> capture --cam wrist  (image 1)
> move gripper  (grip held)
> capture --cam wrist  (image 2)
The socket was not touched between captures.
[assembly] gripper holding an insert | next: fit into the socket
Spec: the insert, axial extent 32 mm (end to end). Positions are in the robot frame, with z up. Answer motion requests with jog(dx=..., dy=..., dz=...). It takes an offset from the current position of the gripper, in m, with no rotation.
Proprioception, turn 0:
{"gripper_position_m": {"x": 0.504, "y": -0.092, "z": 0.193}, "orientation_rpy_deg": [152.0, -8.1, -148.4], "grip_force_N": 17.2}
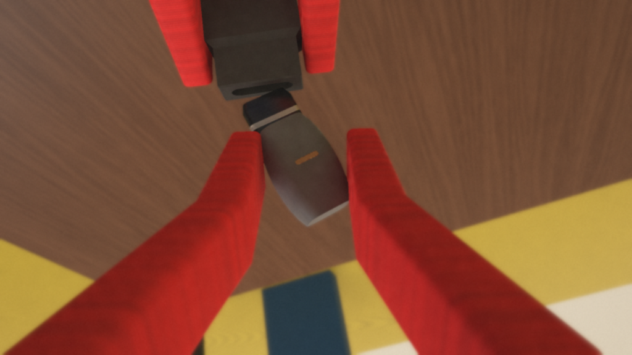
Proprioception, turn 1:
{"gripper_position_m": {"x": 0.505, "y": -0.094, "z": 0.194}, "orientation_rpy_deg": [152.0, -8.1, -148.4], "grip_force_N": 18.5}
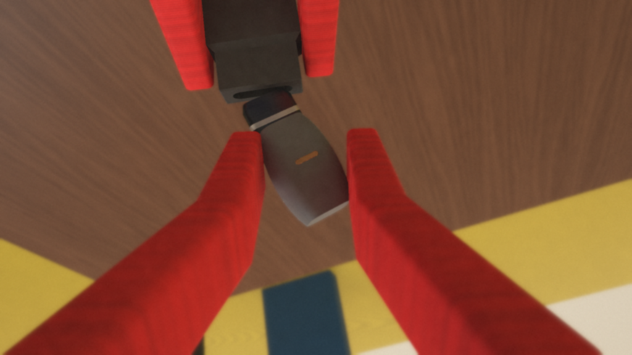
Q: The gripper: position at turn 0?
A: {"x": 0.504, "y": -0.092, "z": 0.193}
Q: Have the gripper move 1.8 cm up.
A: jog(dx=0.000, dy=0.000, dz=0.018)
